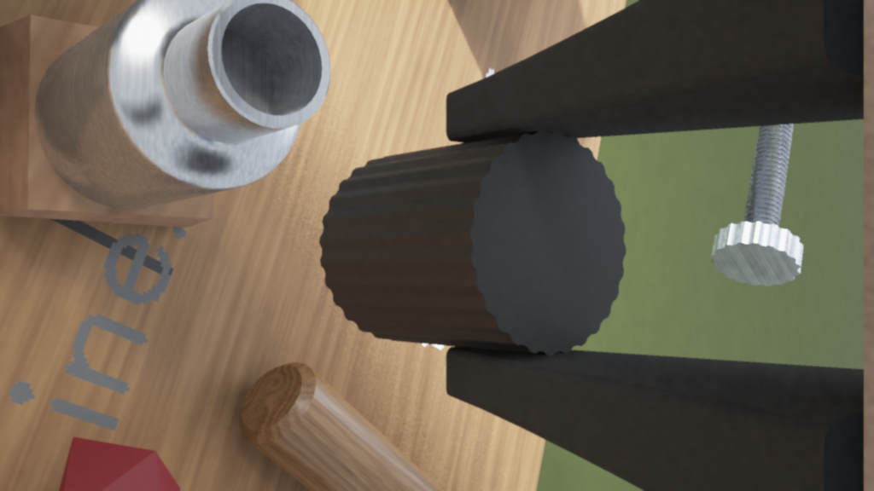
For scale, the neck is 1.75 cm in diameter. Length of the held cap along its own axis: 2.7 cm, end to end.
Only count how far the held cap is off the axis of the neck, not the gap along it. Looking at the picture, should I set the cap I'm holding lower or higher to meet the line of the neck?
higher
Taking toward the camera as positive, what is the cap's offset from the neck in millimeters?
-5.1 mm
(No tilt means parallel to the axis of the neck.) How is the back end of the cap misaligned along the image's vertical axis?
Tilted down
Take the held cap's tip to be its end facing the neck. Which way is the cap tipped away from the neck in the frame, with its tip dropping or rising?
rising
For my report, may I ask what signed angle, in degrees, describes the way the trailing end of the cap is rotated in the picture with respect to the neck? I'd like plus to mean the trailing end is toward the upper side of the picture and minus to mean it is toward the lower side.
-2°
